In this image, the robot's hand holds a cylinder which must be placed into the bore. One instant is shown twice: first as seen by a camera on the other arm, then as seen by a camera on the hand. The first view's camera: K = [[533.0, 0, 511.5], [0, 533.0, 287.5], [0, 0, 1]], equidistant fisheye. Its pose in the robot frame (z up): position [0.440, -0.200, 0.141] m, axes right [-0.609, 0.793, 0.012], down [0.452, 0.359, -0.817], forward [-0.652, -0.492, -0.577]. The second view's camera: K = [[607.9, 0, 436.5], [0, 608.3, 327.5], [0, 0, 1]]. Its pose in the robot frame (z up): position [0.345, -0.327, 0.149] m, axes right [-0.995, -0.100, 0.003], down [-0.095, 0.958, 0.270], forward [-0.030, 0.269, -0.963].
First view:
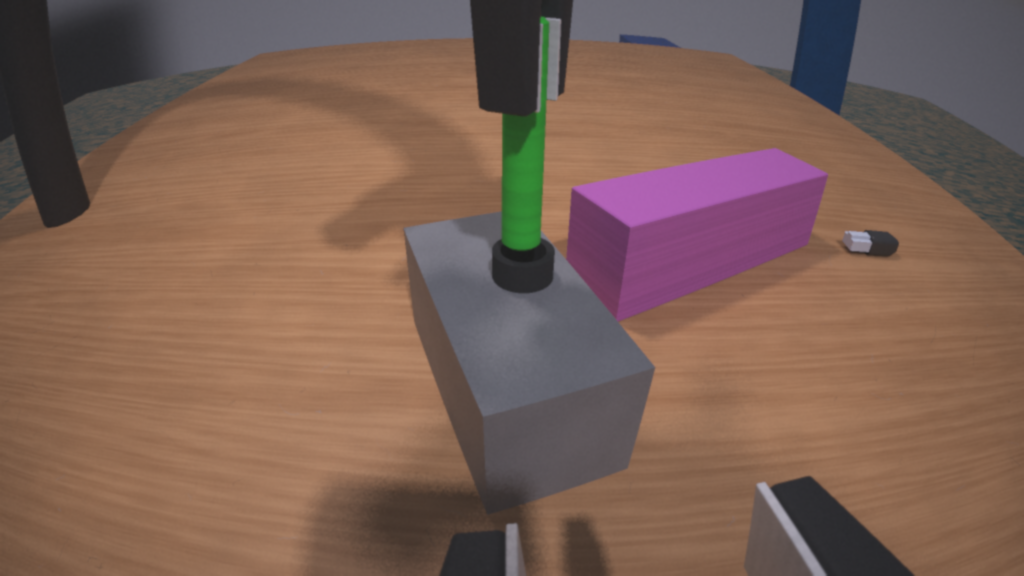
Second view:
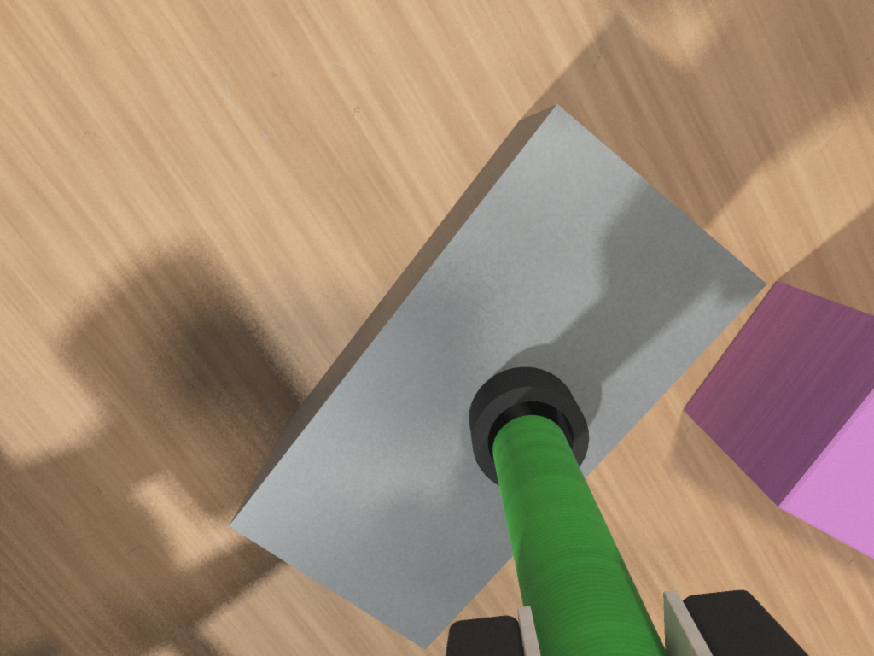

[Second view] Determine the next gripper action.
It's lined up and straight, so slide it straight in.
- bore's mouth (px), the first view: (523, 249)
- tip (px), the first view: (521, 242)
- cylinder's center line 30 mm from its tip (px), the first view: (523, 151)
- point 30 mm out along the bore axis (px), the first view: (525, 160)
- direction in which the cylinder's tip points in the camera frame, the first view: [-0.01, 0.82, 0.57]
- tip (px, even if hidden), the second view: (528, 446)
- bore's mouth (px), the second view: (530, 441)
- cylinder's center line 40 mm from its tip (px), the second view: (589, 628)
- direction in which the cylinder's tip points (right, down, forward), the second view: [-0.01, -0.27, 0.96]
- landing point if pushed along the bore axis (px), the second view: (526, 438)
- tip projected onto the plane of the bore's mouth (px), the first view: (520, 250)
